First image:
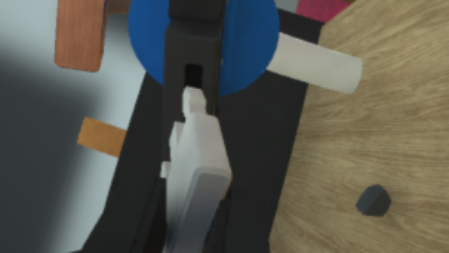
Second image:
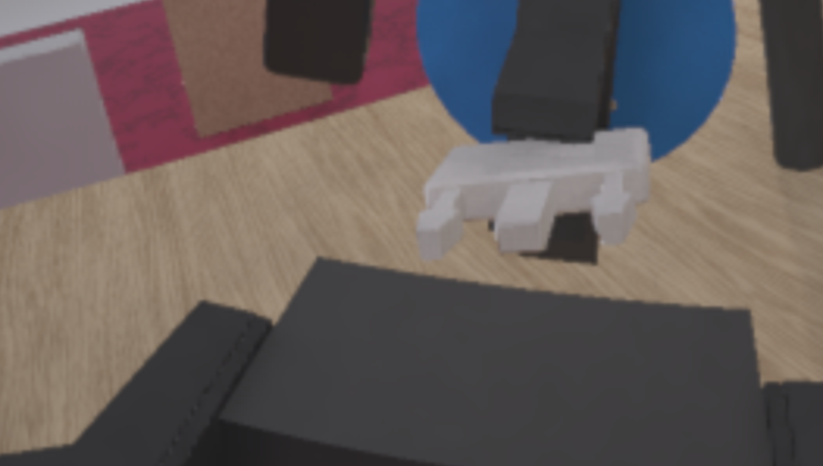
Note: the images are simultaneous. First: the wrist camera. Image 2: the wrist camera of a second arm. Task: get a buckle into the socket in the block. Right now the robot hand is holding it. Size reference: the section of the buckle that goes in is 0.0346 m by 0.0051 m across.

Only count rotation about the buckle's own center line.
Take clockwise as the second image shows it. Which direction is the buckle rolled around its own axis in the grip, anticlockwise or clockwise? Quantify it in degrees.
Anticlockwise, 13.1°
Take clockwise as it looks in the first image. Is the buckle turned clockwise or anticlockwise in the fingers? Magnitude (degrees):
Clockwise, 13.1°
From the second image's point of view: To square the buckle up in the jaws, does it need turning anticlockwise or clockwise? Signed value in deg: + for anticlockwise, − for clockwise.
-13.1
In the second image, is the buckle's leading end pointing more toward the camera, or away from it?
Toward
